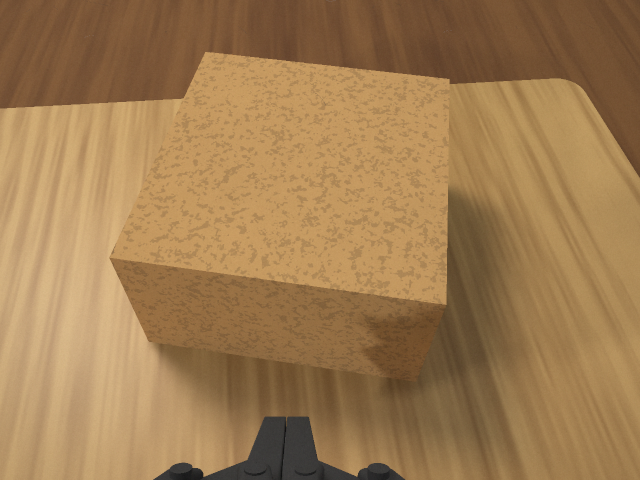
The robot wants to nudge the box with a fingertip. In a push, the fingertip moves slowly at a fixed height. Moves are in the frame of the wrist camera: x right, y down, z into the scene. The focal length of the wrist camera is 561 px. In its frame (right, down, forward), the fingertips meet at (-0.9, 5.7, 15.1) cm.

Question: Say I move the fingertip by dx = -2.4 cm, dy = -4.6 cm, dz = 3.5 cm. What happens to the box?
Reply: It slides, and turns clockwise by about 15° (seen from above).

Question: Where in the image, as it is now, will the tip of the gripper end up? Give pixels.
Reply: (220, 273)

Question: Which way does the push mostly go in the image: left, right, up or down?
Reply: up

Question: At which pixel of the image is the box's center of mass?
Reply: (303, 206)
